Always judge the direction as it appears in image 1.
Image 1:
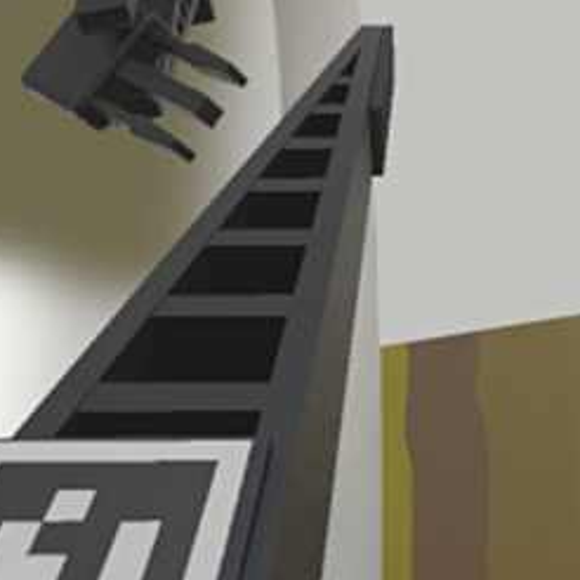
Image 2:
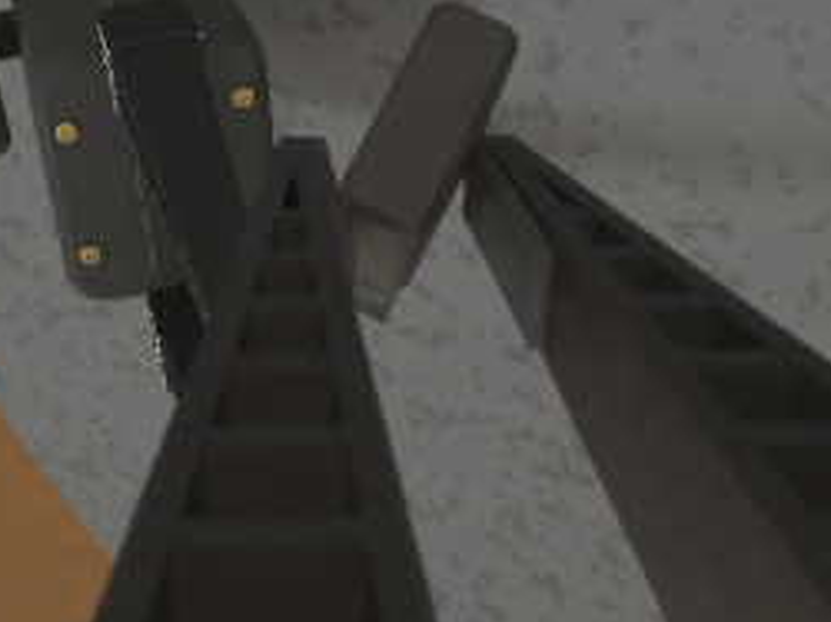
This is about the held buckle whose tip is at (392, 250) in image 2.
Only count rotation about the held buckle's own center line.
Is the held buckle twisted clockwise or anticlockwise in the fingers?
Anticlockwise

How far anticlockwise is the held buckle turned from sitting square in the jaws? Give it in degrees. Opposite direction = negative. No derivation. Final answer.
28
